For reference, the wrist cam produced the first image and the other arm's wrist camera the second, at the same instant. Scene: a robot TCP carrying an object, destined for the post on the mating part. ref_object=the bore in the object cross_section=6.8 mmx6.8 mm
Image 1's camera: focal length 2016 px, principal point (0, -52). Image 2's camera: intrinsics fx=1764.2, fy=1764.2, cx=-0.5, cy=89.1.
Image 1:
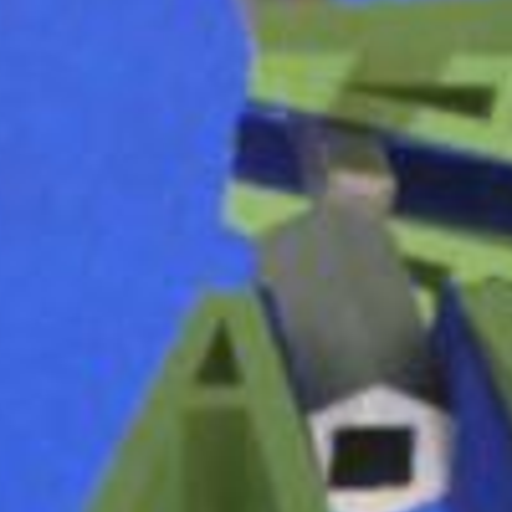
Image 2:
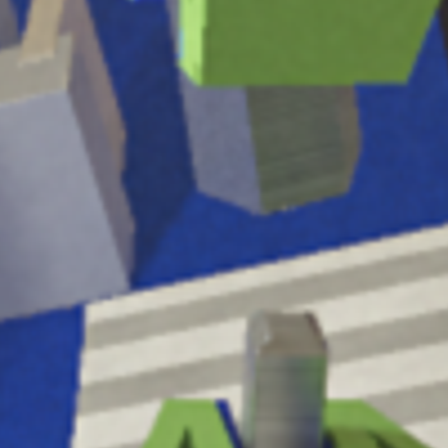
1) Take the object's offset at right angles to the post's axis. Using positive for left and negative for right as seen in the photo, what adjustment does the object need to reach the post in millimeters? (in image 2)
-1.5 mm

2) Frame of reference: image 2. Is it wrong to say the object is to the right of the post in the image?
Yes

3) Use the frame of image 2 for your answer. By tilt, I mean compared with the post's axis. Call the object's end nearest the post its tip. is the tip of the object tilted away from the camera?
yes

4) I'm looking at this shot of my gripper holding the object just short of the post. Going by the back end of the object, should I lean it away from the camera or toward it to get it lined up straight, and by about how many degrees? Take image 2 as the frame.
Away from the camera, 7°

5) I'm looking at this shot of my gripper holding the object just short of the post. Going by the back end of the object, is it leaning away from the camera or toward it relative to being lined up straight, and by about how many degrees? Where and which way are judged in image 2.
Toward the camera, 7°

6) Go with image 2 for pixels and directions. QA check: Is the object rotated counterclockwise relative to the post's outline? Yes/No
Yes

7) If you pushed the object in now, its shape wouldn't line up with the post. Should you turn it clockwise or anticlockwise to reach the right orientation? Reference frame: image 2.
Turn it clockwise.

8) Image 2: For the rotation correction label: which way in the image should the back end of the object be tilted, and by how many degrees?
Right, 10°

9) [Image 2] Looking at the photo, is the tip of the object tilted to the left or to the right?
To the right.

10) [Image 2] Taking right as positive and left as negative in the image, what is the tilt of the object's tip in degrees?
10°

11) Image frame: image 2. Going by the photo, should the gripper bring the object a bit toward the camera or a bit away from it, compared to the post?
A bit toward the camera, 4.8 mm.

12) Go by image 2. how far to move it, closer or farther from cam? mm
closer, 4.8 mm
